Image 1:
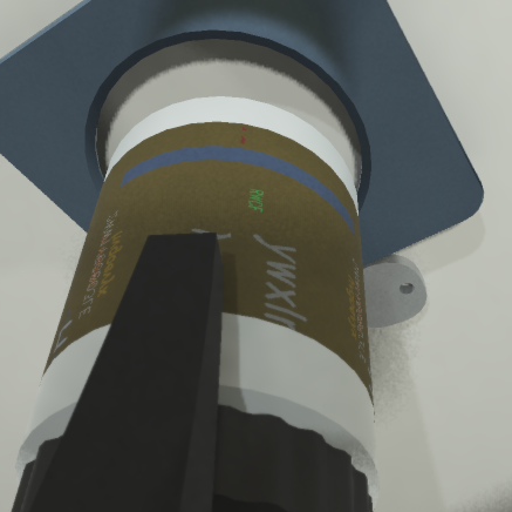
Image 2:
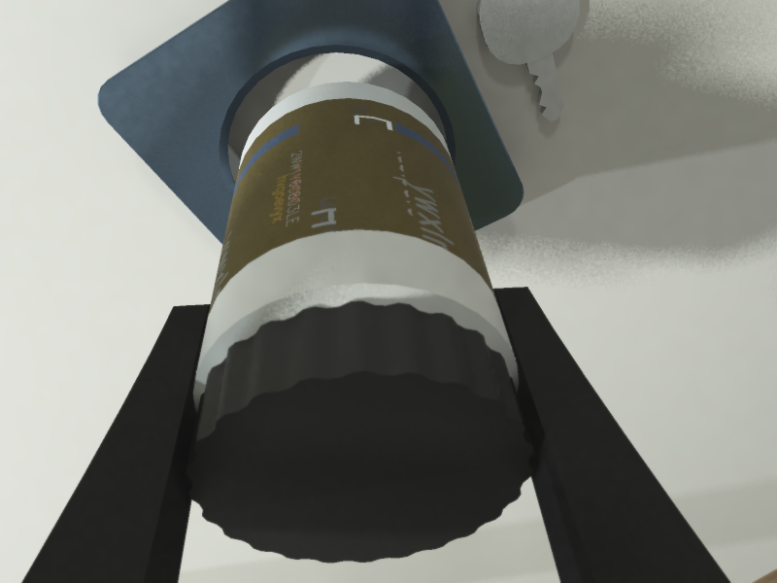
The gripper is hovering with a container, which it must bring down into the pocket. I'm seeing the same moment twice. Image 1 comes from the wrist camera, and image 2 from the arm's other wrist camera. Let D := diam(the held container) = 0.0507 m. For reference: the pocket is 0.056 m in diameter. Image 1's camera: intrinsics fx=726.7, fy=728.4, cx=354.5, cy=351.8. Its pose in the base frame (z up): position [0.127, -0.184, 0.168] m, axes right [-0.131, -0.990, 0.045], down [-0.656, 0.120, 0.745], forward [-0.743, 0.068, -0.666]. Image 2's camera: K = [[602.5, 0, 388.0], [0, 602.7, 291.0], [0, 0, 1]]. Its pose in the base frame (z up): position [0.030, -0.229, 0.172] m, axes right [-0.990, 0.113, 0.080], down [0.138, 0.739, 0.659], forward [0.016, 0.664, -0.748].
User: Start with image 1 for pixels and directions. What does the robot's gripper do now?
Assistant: It's lined up and straight, so guide it straight in.
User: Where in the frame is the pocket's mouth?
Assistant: [231, 170]
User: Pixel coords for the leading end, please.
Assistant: [234, 205]
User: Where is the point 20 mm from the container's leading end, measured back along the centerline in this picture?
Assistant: [227, 271]
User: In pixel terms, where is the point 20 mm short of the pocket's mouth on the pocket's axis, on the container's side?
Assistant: [224, 229]
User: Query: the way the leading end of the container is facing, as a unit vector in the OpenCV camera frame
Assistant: [-0.04, -0.74, 0.67]
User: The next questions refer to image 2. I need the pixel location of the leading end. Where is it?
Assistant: [347, 180]
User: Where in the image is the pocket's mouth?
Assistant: [339, 164]
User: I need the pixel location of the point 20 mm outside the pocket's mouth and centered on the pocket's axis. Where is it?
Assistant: [341, 207]
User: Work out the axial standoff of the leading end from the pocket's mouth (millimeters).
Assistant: 10
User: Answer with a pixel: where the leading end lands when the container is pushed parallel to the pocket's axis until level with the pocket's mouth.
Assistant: [346, 160]
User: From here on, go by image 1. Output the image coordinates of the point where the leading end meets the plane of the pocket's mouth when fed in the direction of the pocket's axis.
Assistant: [237, 176]
